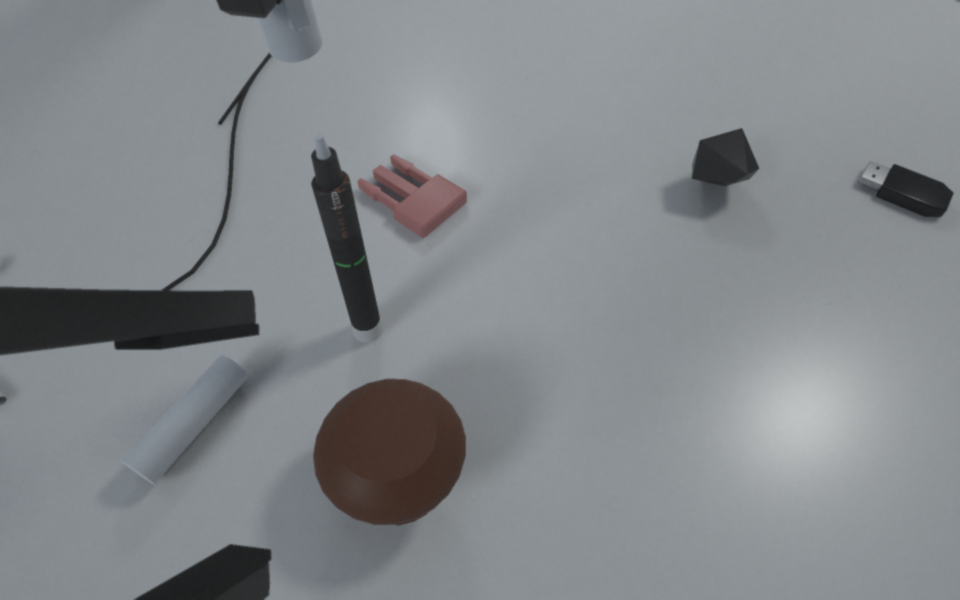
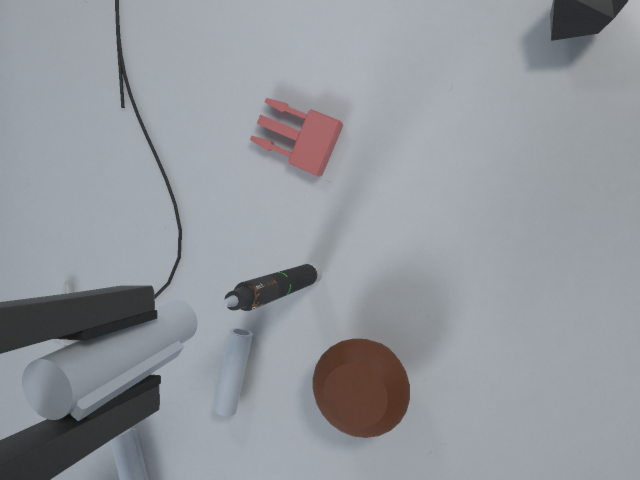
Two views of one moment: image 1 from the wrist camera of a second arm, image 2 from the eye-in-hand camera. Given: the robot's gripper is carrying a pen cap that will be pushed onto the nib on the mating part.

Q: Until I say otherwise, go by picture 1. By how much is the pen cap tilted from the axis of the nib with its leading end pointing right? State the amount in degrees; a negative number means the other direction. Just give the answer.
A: 3
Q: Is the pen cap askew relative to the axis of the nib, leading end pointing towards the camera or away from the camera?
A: Away
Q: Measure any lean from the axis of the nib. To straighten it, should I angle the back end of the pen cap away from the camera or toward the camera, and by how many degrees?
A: Away from the camera, 5 degrees
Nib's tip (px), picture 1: [319, 136]
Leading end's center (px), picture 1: [296, 45]
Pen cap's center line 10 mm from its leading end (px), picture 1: [284, 9]
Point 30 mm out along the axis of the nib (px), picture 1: [294, 40]
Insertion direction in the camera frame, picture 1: [0.00, 0.59, 0.81]
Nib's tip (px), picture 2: [224, 303]
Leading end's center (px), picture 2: [178, 320]
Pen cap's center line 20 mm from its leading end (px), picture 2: [135, 343]
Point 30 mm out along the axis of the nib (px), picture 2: [175, 321]
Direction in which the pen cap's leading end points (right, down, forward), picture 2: [0.30, -0.15, 0.94]
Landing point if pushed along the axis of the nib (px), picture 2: [224, 304]
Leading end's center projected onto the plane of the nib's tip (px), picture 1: [319, 136]
